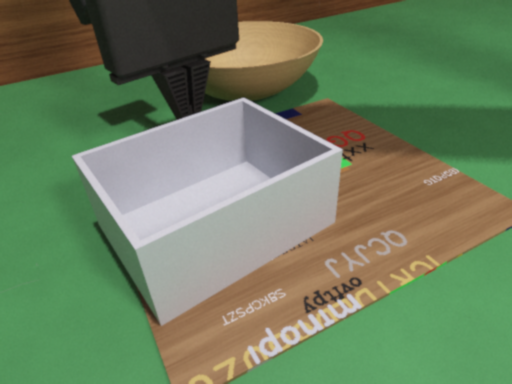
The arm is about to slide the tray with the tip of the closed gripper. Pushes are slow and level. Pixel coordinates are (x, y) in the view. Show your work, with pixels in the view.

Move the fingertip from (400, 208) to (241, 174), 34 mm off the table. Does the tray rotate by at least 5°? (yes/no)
Center of mass: (211, 199)
Looking along the push, its line passes 17 mm right of the center of mass.
Pushing on the right turns it counterclockwise.
Answer: yes
